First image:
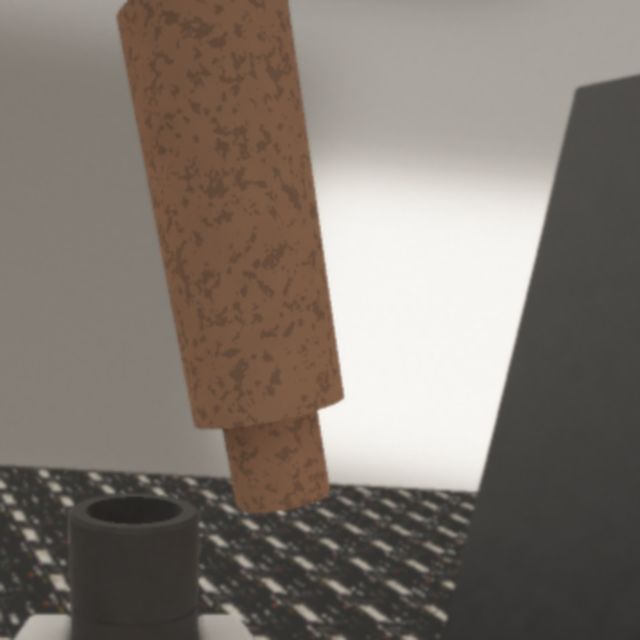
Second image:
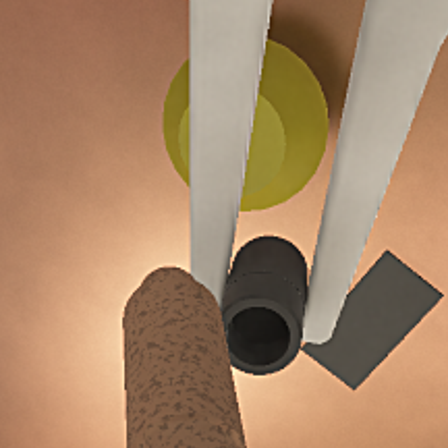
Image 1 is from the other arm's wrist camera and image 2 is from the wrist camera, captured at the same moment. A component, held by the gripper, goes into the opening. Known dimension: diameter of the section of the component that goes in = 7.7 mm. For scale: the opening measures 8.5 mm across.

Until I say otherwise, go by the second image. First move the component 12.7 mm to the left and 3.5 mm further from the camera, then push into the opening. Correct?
No. That move goes the wrong way. Tilt the component's rear end 12 degrees to the left and 3 degrees nearer to the camera, pivoting on its leading end. Move the component 12.7 mm to the right and 3.5 mm further from the camera. Then slide it straight in.

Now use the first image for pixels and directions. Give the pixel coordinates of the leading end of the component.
(283, 499)

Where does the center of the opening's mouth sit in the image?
(134, 509)

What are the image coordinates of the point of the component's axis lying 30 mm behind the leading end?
(217, 105)

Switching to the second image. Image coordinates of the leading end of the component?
(169, 292)

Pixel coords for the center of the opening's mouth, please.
(258, 336)

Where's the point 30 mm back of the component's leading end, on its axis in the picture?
(183, 424)

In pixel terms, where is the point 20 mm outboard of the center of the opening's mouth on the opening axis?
(245, 407)

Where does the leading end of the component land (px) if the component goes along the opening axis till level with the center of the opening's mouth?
(171, 286)

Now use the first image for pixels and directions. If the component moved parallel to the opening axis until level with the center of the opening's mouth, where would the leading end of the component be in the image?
(281, 525)

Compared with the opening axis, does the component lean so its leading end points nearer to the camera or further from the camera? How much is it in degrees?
nearer, 3 degrees
